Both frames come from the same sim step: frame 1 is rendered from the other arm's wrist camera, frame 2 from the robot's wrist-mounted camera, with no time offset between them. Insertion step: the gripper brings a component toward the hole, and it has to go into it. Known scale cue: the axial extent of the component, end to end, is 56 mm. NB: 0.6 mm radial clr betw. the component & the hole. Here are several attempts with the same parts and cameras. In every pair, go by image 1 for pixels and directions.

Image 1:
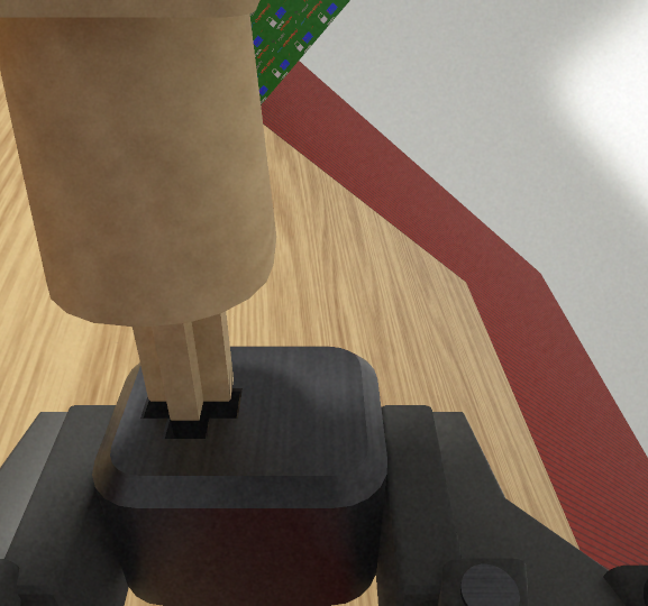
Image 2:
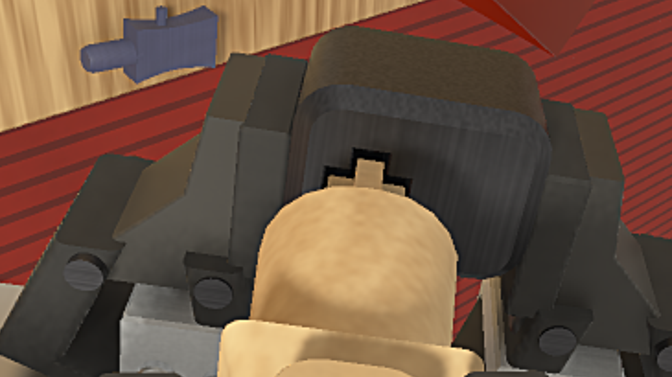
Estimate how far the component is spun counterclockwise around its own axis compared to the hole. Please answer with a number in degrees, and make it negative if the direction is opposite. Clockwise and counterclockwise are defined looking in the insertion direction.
0
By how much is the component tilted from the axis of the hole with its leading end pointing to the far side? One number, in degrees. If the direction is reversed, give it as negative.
0
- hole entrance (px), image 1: (192, 402)

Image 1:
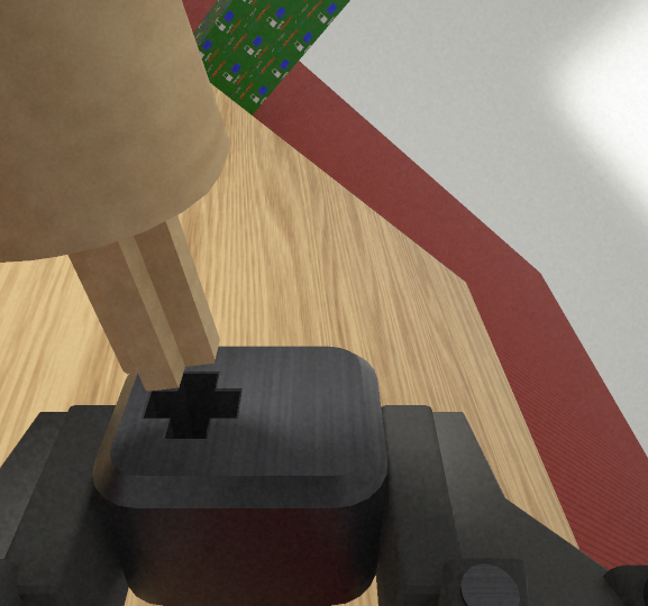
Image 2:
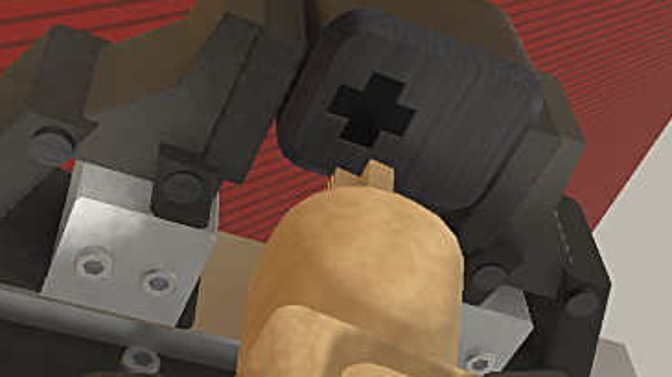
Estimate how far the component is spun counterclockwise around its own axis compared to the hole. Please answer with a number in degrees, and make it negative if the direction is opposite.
-1
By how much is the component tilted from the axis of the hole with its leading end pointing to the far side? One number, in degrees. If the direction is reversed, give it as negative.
-3
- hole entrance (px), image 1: (192, 402)

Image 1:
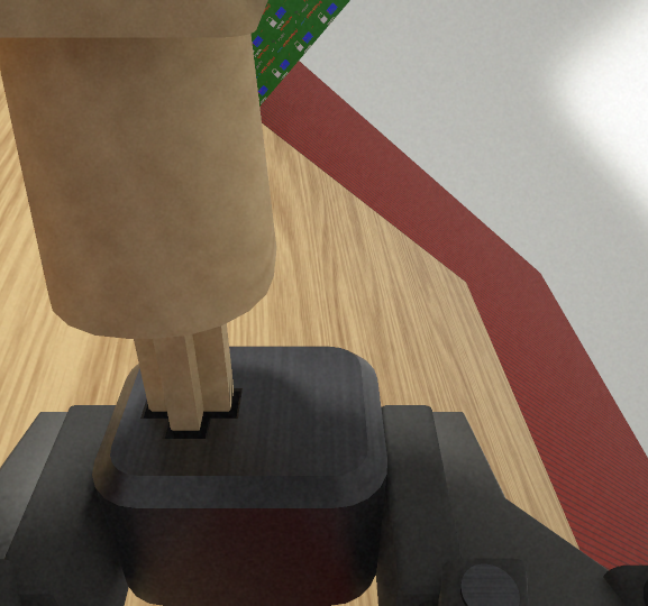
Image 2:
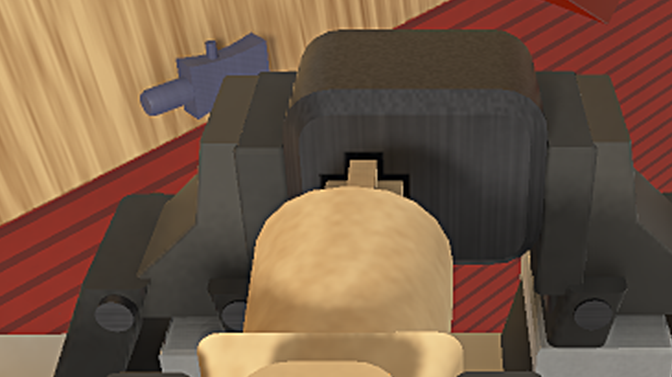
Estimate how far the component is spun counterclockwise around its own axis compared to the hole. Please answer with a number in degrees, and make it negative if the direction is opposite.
0
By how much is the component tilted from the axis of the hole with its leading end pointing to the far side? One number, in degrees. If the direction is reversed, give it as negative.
0
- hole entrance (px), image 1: (192, 402)

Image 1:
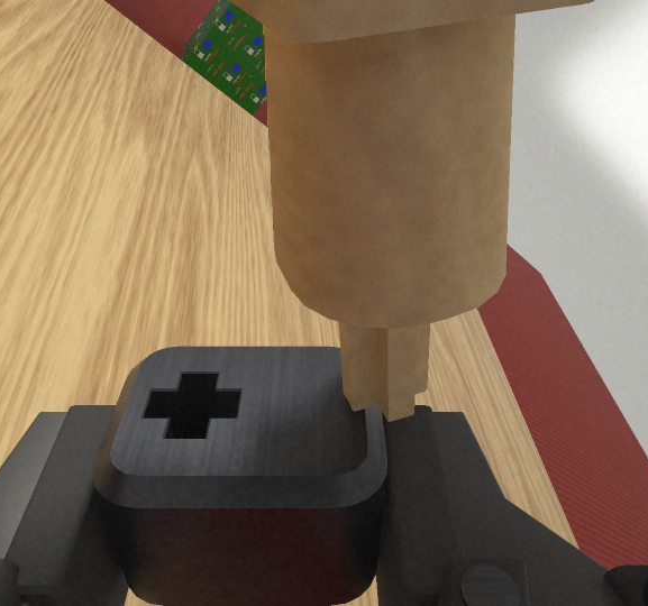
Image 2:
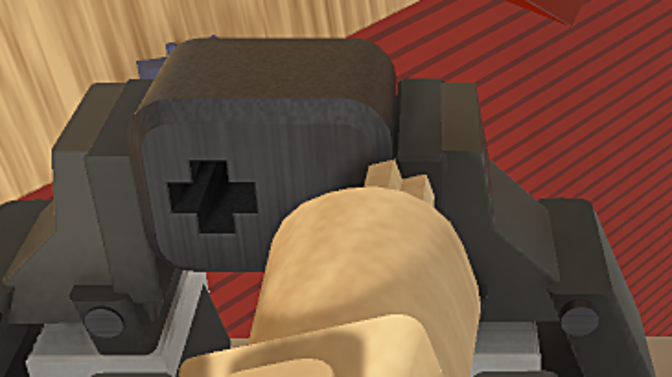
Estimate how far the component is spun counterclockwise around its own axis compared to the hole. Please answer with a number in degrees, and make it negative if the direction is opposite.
18
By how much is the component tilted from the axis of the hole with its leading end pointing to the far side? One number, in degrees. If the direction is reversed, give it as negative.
0
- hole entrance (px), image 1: (192, 402)

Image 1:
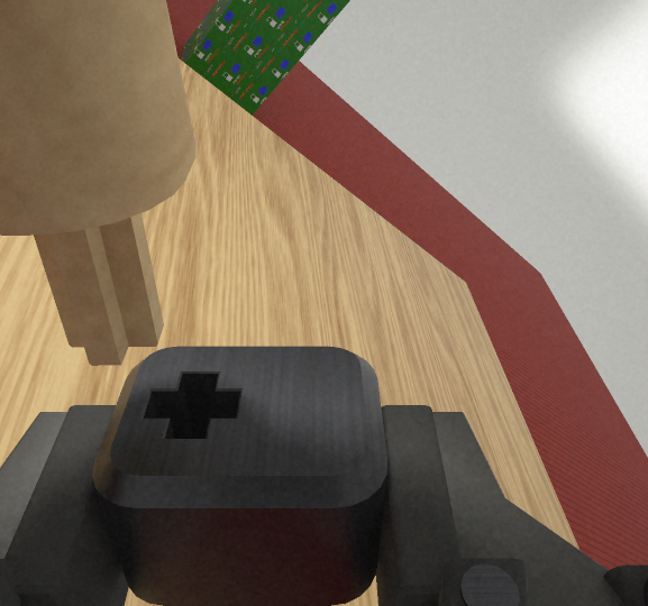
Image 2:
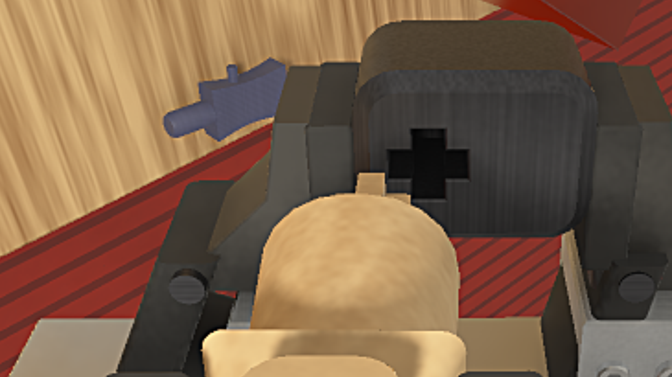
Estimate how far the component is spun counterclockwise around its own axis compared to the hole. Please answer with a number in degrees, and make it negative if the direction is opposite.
0
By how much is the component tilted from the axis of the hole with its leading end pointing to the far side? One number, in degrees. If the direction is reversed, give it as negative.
0
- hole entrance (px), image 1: (192, 402)
